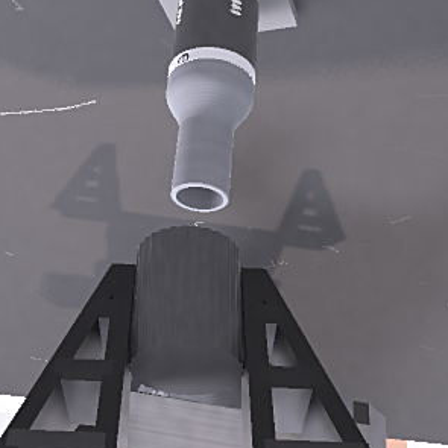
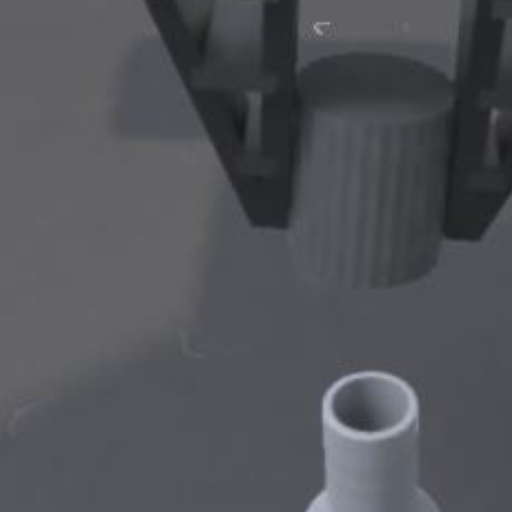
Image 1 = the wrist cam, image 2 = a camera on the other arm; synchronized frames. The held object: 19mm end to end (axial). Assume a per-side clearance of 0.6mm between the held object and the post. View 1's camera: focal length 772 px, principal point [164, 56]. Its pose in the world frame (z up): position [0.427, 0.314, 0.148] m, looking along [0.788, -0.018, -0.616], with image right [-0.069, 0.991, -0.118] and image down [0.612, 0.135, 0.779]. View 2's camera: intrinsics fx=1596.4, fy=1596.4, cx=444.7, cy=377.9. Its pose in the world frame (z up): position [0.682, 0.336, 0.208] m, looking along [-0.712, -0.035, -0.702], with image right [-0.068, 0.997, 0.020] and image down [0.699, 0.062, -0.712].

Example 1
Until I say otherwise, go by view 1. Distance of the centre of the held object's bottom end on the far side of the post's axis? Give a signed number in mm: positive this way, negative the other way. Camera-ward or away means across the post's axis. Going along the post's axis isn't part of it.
-9.1

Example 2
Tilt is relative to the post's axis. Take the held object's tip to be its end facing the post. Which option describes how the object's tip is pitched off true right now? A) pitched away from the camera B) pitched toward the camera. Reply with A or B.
A

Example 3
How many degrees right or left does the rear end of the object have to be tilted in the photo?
4° left.

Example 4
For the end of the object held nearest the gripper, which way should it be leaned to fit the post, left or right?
left
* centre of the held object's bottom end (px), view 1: [188, 255]
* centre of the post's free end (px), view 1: [199, 198]
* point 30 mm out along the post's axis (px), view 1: [183, 363]
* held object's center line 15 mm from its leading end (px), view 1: [186, 342]
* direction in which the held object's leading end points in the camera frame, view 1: [0.04, -0.68, 0.73]
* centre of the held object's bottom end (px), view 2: [364, 247]
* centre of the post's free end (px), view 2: [370, 404]
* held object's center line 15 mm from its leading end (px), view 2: [373, 124]
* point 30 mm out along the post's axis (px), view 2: [366, 193]
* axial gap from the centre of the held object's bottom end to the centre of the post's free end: 15.4 mm
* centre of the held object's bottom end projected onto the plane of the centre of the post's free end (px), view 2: [366, 348]
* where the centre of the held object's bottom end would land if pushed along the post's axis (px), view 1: [197, 173]

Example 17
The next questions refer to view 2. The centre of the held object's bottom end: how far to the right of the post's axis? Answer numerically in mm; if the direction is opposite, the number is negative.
-0.3

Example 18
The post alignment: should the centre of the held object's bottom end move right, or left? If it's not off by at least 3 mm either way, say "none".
none
